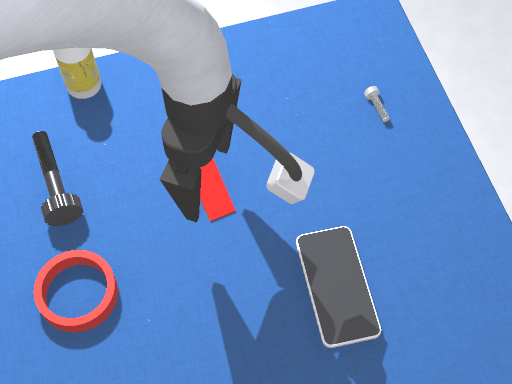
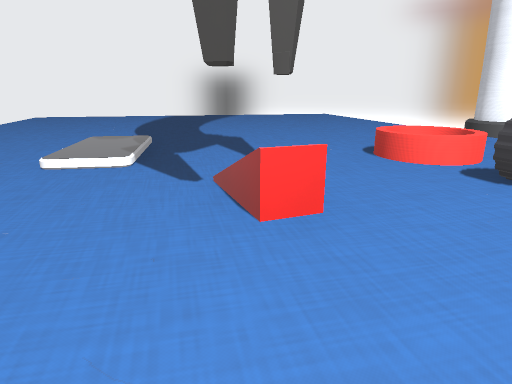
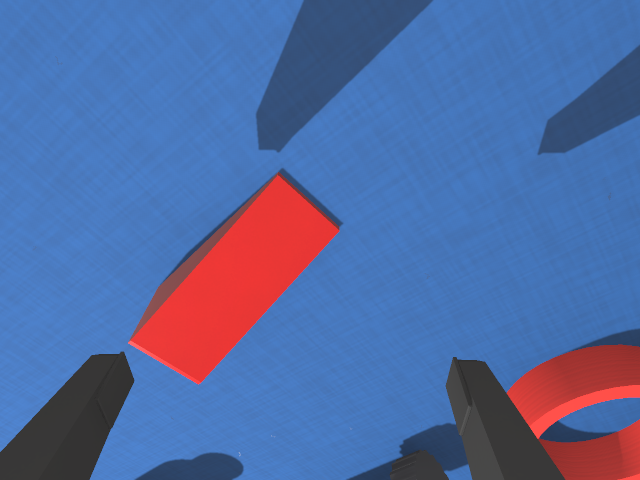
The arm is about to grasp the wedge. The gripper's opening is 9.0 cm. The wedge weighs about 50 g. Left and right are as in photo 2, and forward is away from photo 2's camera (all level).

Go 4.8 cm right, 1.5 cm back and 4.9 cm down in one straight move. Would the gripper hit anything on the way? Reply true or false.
true
